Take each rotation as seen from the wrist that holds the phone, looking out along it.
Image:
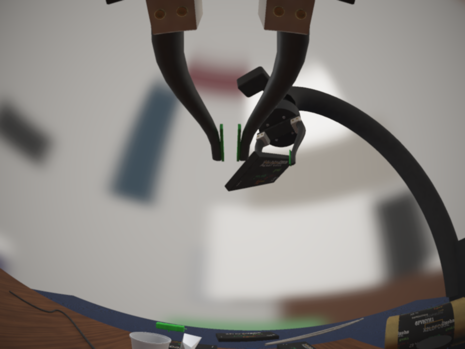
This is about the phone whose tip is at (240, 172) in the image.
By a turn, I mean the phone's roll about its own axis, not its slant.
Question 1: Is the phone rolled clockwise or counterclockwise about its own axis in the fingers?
clockwise
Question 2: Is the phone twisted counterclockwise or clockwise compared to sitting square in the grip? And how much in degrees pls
26 degrees clockwise
